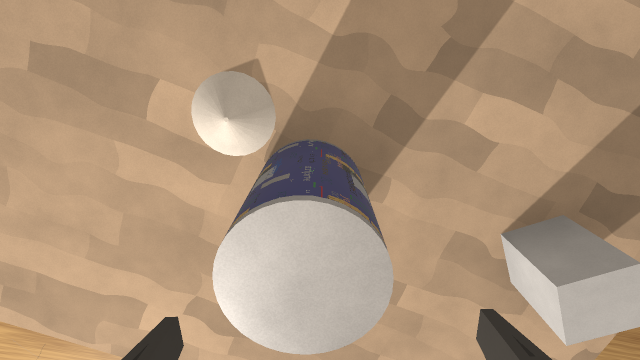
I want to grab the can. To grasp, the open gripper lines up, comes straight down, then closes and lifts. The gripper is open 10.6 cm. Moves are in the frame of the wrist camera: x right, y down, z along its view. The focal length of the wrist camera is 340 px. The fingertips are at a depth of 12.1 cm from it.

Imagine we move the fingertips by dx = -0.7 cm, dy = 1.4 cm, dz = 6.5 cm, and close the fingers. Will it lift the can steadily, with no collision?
No

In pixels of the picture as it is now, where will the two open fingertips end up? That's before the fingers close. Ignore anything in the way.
(215, 303) and (409, 298)

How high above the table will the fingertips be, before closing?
7.3 cm

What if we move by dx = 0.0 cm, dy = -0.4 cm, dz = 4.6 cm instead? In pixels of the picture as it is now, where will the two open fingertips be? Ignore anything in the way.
(219, 282) and (434, 277)

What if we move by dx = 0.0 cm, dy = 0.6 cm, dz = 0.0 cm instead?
(181, 348) and (478, 341)

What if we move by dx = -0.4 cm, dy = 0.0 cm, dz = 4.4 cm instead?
(210, 291) and (428, 286)
